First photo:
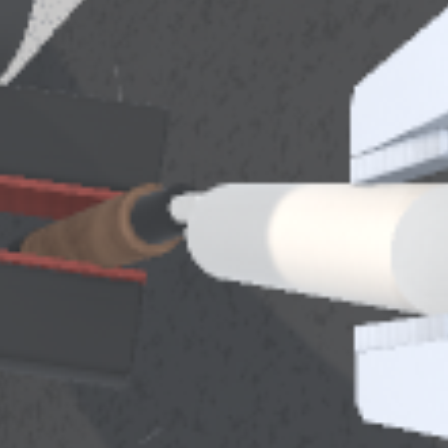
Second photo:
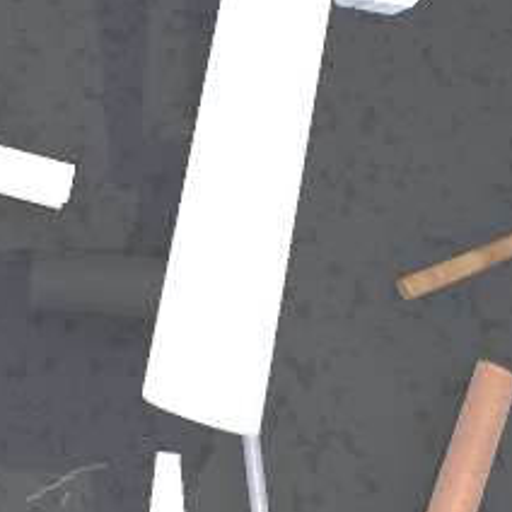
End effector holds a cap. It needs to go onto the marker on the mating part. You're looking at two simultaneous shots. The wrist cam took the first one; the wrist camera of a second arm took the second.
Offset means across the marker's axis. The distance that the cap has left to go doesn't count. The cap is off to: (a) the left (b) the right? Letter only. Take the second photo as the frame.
b
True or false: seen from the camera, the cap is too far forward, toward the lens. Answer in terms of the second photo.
False
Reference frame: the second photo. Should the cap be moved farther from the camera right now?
No
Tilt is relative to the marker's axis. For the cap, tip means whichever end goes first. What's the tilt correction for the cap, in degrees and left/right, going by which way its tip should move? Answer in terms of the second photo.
11° right
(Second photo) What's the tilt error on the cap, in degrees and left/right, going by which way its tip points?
11° left
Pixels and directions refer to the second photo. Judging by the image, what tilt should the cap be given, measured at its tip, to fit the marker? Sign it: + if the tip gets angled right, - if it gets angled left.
11°
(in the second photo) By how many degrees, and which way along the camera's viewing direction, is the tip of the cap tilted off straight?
2° away from the camera
